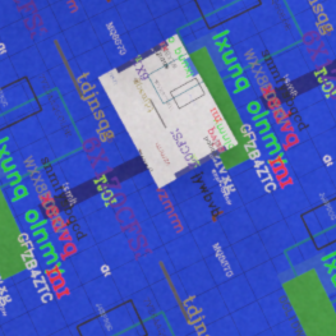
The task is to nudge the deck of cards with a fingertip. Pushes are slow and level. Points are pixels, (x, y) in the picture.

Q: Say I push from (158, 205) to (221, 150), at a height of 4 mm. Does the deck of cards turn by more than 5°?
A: Yes
